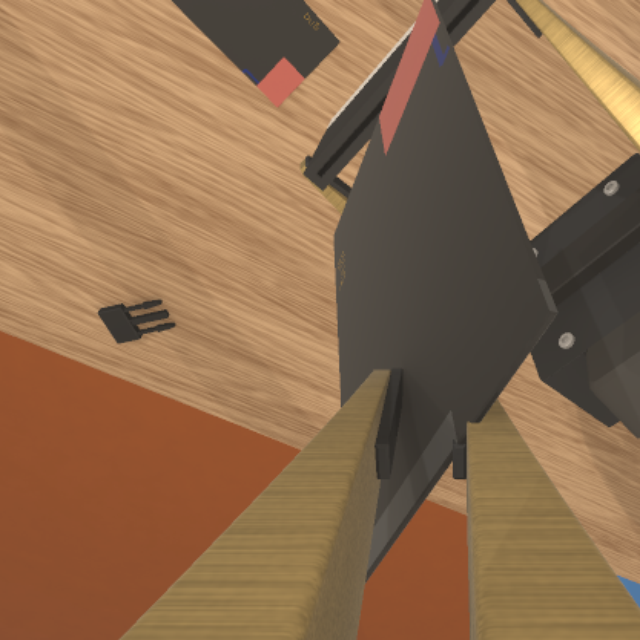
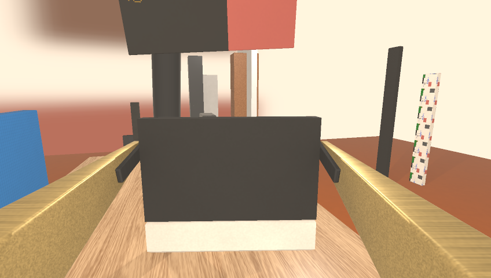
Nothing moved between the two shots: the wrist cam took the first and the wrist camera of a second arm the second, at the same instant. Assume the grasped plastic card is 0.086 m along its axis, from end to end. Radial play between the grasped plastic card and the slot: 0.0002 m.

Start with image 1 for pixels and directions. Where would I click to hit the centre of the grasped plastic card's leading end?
x=376, y=128

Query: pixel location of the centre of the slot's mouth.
x=393, y=91

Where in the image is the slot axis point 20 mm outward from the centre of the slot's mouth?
x=386, y=117

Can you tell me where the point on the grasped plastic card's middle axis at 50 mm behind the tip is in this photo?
x=400, y=285

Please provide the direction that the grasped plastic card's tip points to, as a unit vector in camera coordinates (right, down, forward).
[-0.14, -0.71, 0.69]

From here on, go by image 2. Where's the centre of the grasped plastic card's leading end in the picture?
x=220, y=51

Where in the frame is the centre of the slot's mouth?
x=230, y=117

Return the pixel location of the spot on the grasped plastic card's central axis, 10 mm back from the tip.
x=218, y=16

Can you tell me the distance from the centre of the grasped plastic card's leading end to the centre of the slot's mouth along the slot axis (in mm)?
21.1 mm

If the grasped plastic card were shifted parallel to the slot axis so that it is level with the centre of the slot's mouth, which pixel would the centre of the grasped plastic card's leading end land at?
x=221, y=117

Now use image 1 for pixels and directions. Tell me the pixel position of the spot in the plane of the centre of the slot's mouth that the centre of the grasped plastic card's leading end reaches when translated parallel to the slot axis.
x=385, y=101

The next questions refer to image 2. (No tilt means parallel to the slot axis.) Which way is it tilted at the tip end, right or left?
right

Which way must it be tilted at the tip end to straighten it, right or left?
left

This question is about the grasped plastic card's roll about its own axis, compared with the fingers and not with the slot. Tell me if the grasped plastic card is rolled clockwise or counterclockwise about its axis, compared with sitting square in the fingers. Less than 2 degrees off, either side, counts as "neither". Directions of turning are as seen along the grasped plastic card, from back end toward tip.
clockwise

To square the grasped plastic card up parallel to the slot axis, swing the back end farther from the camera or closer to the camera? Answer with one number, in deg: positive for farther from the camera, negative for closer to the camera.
13

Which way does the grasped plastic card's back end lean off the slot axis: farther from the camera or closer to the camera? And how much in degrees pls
closer, 13 degrees

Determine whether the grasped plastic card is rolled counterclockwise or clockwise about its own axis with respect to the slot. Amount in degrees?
counterclockwise, 21 degrees
